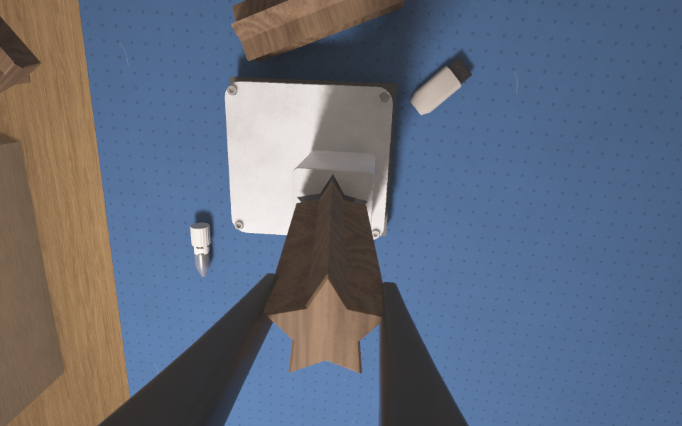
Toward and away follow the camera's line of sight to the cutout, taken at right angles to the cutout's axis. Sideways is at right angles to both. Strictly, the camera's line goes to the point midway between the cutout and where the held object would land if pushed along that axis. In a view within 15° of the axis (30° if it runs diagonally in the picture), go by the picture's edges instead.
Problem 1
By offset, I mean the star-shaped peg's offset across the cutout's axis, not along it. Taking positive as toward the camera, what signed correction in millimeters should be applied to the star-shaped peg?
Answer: +1.3 mm

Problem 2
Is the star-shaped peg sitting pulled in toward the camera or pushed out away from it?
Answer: Pushed out away from the camera, 1.3 mm.

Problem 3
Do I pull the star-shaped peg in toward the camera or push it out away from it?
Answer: Pull it in toward the camera, 1.3 mm.

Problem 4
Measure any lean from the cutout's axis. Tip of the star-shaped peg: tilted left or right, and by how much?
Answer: Left by 6°

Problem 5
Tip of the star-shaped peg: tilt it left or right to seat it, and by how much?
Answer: Right by 6°
